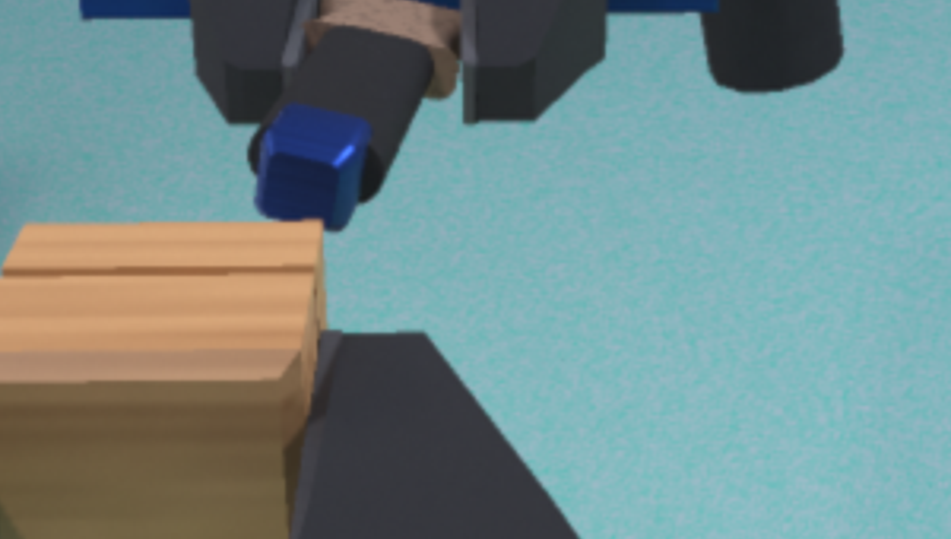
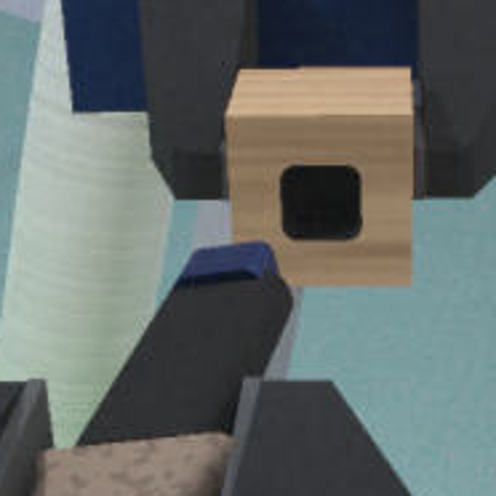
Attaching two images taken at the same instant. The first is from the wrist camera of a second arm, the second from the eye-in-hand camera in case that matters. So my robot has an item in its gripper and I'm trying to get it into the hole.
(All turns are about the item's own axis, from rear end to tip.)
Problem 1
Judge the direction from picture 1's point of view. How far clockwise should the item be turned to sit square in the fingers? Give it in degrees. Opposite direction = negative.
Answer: -11
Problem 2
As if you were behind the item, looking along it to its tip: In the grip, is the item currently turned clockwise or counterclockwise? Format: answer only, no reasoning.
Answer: counterclockwise
